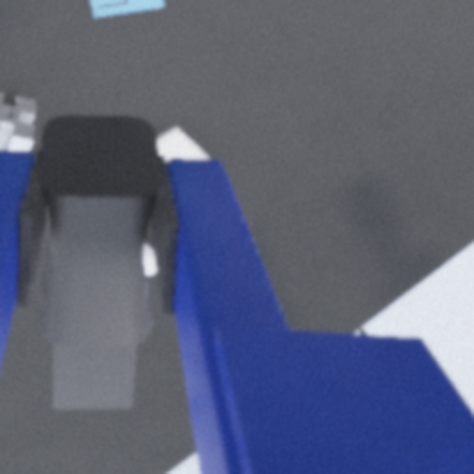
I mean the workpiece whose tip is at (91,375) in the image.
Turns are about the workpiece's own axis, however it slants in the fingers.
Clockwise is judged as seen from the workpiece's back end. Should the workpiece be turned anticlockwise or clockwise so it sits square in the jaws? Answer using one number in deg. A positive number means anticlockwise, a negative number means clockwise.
-3
